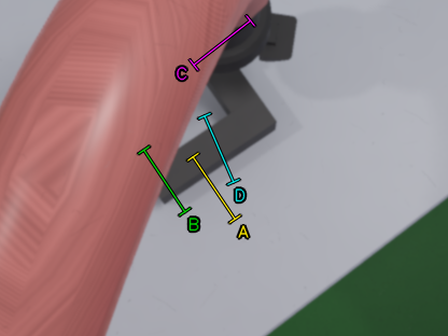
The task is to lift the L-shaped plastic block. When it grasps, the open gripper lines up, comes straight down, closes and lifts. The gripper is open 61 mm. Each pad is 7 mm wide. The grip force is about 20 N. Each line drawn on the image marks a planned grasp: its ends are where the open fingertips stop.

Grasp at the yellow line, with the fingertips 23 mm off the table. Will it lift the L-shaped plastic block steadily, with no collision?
No.
